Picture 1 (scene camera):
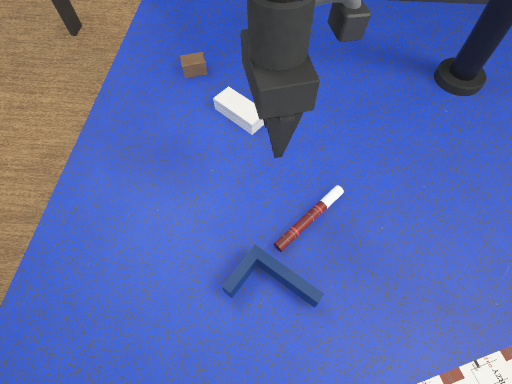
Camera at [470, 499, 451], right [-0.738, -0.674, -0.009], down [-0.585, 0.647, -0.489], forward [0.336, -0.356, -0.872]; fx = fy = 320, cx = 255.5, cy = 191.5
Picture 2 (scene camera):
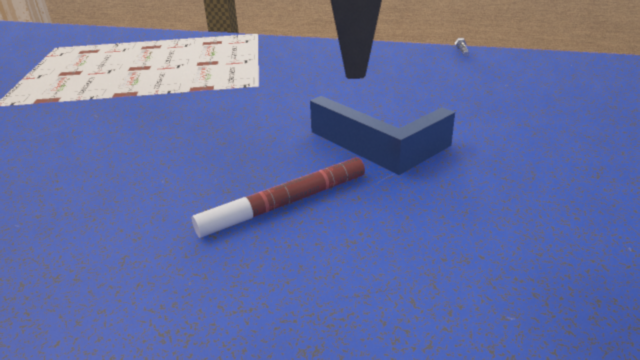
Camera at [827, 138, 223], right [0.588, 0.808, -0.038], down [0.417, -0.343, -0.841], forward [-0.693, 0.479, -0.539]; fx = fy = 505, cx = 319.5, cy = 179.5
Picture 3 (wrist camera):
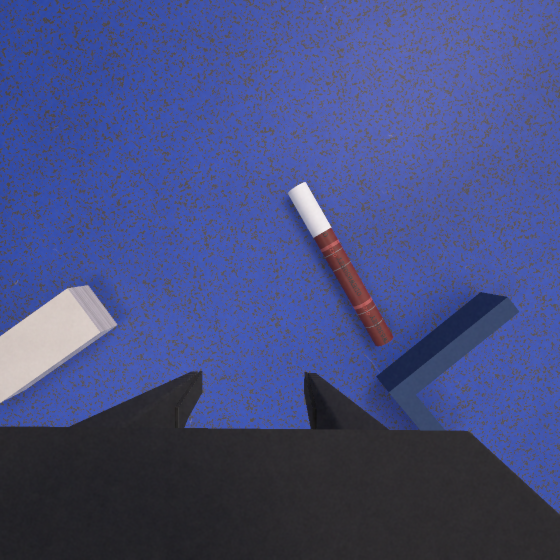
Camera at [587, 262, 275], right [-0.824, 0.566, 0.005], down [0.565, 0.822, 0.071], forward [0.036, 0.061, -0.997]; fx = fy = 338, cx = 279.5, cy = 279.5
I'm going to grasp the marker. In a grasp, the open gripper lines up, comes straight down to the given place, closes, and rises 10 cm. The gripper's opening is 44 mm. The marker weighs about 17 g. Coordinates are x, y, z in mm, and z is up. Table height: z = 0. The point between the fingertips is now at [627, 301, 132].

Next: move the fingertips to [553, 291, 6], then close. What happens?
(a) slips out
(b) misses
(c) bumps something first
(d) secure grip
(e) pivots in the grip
d
